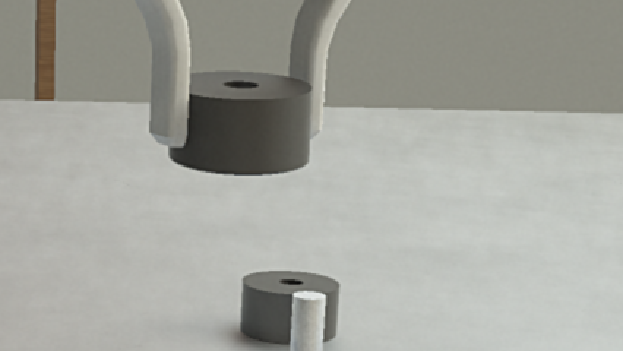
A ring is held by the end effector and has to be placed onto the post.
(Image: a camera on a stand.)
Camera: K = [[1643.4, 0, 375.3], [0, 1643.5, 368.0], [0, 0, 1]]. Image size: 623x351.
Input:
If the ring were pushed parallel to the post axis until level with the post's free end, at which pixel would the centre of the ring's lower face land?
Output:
(233, 282)

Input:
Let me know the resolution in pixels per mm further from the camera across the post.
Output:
1.2

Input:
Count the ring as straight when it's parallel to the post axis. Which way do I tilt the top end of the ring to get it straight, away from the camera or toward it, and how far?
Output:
Away from the camera, 4 degrees

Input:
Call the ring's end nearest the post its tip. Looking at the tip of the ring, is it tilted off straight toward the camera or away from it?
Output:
Away

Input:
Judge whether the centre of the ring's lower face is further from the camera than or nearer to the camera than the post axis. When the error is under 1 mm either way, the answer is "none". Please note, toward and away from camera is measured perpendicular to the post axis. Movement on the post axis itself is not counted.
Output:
further

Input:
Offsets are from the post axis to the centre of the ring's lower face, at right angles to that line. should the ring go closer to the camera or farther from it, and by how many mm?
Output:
closer to the camera, 7.5 mm

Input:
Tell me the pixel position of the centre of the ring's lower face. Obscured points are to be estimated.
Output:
(239, 158)

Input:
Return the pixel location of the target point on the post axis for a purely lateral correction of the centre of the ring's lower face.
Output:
(317, 169)

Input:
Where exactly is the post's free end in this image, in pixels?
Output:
(309, 295)

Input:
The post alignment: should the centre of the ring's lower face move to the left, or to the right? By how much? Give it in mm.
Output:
right, 15.5 mm

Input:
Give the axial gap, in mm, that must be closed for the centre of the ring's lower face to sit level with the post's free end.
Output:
25.6 mm
